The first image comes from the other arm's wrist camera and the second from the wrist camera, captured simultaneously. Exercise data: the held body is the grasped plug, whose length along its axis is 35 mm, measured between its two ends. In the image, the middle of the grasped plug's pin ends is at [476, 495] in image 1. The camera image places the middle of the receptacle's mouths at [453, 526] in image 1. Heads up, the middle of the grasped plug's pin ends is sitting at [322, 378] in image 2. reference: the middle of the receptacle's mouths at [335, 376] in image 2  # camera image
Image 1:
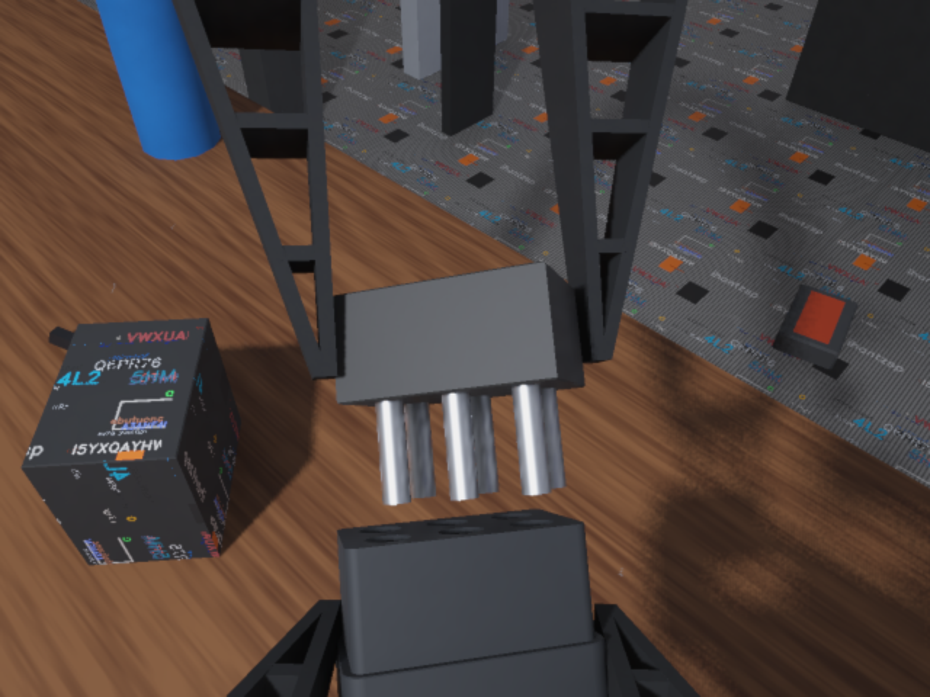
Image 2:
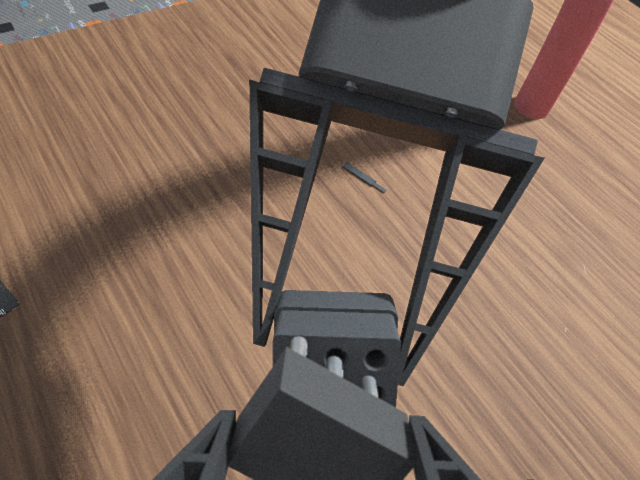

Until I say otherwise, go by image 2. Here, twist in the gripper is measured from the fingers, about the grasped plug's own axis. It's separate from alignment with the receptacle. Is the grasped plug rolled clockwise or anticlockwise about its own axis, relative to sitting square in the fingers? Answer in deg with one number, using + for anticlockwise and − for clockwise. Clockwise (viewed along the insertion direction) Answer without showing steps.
-31
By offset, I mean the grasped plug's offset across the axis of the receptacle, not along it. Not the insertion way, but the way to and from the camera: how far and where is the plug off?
2.2 mm too close to the camera
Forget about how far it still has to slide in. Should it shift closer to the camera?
No
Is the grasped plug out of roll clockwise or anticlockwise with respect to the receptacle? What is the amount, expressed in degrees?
31° clockwise
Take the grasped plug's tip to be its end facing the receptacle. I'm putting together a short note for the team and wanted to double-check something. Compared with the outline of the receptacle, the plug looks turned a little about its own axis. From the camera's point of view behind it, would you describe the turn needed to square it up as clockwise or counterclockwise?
Counterclockwise
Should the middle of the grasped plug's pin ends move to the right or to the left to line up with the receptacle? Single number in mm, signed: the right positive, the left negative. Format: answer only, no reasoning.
+3.8
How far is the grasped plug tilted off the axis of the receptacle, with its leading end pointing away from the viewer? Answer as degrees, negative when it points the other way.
-2
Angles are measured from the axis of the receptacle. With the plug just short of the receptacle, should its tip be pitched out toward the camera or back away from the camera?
Back away from the camera
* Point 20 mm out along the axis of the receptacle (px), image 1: [445, 409]
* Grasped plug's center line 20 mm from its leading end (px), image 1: [465, 378]
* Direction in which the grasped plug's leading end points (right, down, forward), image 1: [0.09, 0.99, -0.13]
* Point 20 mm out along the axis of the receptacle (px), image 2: [336, 415]
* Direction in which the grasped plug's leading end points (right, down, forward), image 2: [0.01, -0.31, 0.95]
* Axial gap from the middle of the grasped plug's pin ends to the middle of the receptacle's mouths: 5.0 mm
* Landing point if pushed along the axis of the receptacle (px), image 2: [322, 369]
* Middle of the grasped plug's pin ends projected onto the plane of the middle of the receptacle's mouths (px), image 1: [478, 525]
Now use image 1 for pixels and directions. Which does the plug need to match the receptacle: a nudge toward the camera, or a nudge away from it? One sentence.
It needs a nudge away from the camera.
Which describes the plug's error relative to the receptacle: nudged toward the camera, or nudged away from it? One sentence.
It's nudged toward the camera.
